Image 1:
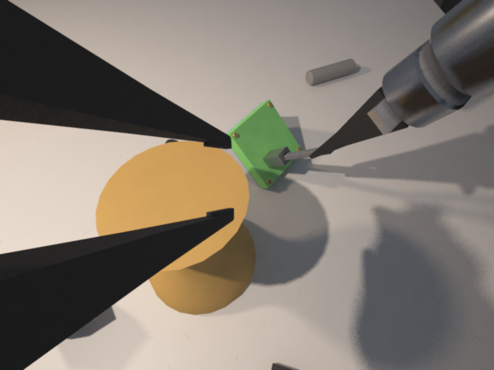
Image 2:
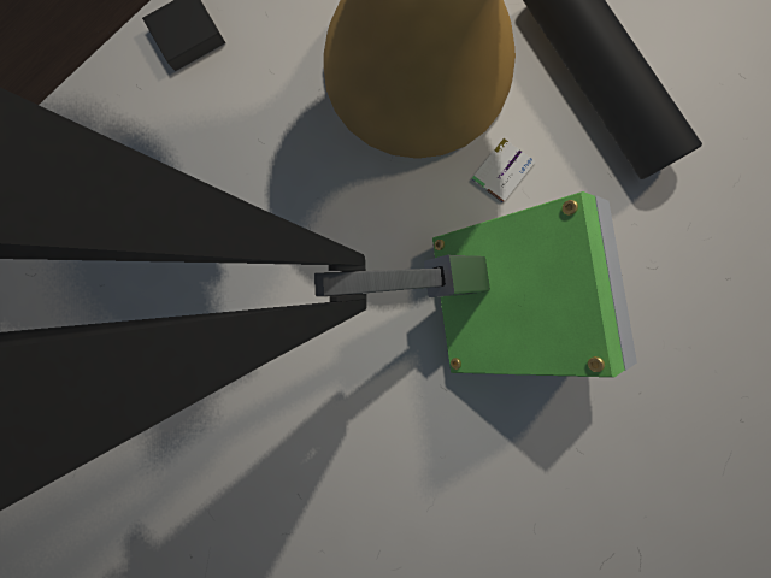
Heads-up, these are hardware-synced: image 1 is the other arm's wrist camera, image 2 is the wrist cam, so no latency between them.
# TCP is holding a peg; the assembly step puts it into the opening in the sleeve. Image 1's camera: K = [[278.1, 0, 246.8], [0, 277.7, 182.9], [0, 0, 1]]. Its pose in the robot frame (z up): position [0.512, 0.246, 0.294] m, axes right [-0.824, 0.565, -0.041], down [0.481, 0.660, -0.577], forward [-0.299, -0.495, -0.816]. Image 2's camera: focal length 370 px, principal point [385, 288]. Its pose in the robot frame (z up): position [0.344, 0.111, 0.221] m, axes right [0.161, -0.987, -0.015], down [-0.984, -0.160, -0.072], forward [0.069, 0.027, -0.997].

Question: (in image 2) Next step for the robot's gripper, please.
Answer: Swing the peg's tail end 2° towards the camera, pivoting on its tip. Roll it 7° counterclockwise, as seen from its tail end. Move the peg 1.1 mm towards the camera. Then slide it straight in.
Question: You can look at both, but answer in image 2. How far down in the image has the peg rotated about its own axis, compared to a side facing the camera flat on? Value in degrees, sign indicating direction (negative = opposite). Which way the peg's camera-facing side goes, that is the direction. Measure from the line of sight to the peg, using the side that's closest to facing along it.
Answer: 1
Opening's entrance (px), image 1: [285, 155]
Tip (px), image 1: [286, 156]
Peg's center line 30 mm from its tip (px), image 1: [306, 153]
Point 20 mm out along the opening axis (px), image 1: [297, 153]
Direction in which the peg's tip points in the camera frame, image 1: [-0.56, 0.03, 0.83]
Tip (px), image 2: [436, 277]
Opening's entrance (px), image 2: [438, 276]
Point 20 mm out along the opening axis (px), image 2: [409, 277]
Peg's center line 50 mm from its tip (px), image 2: [348, 283]
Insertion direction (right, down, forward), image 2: [0.72, -0.04, 0.69]
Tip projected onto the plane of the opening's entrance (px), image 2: [436, 277]
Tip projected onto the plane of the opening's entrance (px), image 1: [286, 156]
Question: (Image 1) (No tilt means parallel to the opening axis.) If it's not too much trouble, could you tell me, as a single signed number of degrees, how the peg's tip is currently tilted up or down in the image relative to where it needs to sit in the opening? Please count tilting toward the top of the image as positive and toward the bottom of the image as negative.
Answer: +2°
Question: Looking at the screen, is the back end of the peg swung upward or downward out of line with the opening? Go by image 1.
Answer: downward
